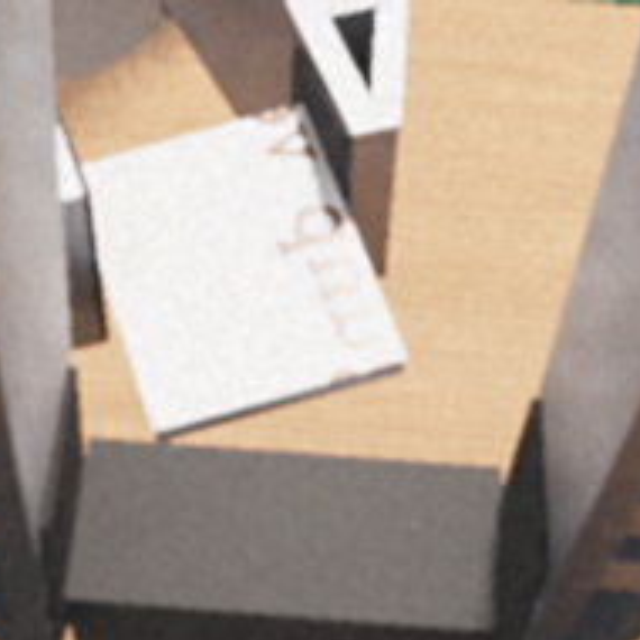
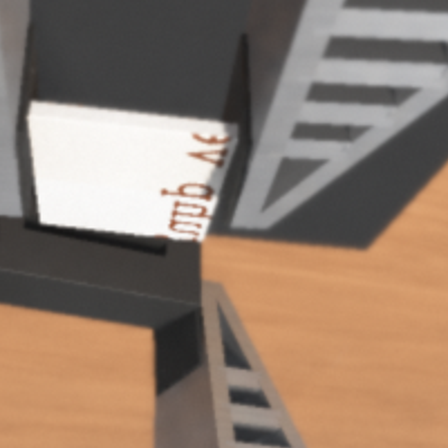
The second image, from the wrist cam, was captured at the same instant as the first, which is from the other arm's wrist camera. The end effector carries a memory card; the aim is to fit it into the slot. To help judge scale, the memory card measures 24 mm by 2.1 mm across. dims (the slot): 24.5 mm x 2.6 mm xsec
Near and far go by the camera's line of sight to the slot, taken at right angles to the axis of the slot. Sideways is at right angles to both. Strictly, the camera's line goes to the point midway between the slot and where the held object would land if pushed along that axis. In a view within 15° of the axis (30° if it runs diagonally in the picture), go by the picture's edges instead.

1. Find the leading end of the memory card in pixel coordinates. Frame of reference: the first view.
[281, 403]
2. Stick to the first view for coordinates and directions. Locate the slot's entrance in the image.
[271, 507]
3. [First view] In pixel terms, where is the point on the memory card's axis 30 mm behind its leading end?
[191, 158]
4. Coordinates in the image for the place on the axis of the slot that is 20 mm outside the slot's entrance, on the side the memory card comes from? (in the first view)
[285, 331]
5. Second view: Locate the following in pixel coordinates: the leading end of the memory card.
[121, 225]
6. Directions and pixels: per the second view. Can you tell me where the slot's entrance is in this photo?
[97, 235]
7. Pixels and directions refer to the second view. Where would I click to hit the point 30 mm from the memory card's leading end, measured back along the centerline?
[132, 128]
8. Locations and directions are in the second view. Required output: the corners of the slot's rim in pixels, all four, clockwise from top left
[24, 213], [166, 242], [166, 257], [23, 228]
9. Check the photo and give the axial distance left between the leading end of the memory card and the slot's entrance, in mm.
9.9 mm
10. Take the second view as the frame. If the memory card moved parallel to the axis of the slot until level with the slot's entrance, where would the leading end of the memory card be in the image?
[97, 248]
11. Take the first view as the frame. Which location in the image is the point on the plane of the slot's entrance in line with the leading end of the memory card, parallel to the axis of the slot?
[274, 493]
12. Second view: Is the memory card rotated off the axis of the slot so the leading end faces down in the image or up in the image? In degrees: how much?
down, 15 degrees
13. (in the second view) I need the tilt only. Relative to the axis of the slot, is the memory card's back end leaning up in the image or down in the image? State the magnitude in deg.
up, 15 degrees
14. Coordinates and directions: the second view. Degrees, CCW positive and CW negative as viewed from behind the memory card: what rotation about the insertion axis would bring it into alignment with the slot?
4°
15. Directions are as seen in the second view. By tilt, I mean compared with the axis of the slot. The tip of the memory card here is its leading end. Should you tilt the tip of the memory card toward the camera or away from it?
toward
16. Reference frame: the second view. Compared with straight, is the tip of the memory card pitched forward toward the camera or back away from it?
The tip is pitched back away from the camera.
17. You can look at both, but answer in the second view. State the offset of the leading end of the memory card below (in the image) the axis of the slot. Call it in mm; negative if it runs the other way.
+1.5
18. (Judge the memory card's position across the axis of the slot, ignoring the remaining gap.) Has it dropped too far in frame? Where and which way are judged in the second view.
Yes
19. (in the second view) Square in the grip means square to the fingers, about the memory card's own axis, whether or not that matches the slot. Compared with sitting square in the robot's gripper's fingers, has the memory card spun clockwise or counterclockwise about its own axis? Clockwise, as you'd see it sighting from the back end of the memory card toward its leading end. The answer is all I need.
clockwise
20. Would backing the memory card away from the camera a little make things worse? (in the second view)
No
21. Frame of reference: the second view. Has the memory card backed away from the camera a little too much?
No
